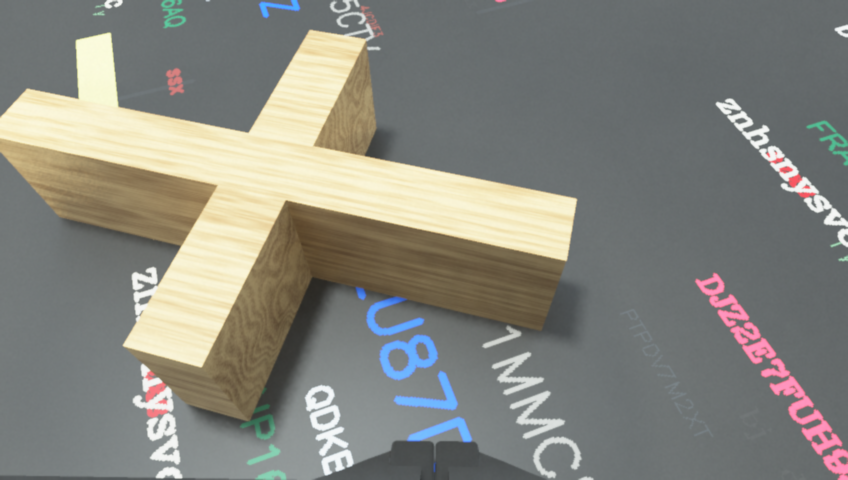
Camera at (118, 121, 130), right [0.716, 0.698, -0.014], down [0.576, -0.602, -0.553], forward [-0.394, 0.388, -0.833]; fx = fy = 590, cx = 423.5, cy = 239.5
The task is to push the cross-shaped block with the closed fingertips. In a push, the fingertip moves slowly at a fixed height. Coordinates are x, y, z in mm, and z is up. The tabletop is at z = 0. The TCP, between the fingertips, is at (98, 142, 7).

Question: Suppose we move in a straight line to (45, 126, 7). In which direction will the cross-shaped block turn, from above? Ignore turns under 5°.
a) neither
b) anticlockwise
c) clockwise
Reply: c
